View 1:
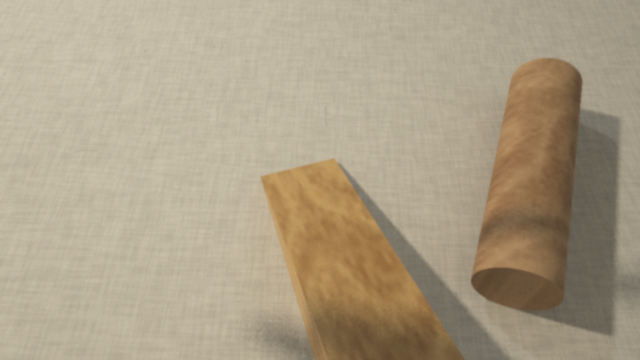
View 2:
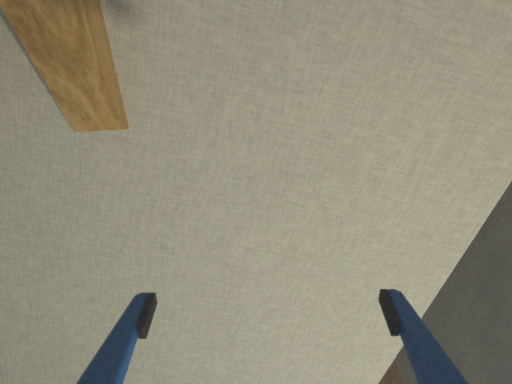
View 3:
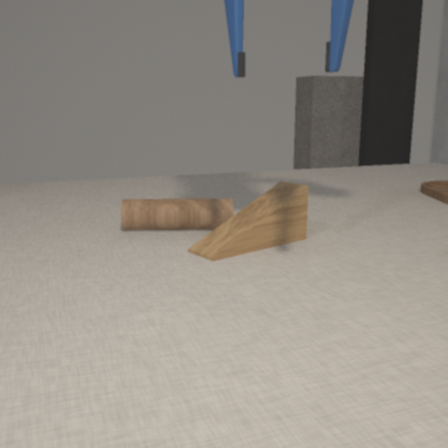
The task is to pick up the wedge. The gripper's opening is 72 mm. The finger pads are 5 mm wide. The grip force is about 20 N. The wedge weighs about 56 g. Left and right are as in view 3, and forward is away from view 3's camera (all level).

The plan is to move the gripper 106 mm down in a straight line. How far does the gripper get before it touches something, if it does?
All the way
